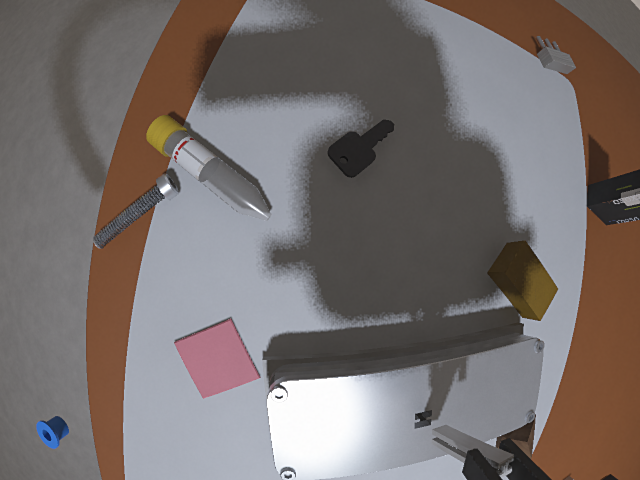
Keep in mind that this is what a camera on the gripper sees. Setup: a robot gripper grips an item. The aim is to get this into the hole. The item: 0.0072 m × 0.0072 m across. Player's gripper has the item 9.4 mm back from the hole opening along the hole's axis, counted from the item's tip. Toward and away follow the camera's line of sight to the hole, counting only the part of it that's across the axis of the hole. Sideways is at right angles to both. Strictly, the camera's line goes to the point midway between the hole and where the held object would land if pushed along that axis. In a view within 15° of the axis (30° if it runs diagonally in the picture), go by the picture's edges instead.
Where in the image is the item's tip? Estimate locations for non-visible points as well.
x=438, y=433
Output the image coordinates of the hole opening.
x=423, y=419
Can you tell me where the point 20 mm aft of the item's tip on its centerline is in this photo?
x=468, y=449
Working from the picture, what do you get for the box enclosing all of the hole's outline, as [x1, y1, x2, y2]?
[414, 410, 432, 428]
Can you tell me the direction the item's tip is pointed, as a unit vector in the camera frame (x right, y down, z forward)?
[-0.23, 0.22, 0.95]
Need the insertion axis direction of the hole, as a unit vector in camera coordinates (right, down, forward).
[-0.10, 0.09, 0.99]
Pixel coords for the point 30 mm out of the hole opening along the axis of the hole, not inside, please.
x=455, y=454
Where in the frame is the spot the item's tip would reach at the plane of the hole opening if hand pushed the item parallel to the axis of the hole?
x=429, y=424
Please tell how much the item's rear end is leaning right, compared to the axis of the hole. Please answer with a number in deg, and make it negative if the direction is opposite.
11
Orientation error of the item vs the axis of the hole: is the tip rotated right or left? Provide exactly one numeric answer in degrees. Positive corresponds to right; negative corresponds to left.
-11
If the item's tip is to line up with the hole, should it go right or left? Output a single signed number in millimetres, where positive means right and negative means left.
-0.5
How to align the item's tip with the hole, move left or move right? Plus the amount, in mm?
0.5 mm left
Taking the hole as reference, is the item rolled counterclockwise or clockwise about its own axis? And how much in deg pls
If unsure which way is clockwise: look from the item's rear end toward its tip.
1 deg clockwise
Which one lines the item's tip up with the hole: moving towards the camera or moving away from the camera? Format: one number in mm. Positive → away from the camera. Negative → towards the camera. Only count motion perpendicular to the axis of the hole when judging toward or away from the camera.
-4.6
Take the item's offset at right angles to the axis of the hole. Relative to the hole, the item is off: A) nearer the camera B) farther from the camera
B
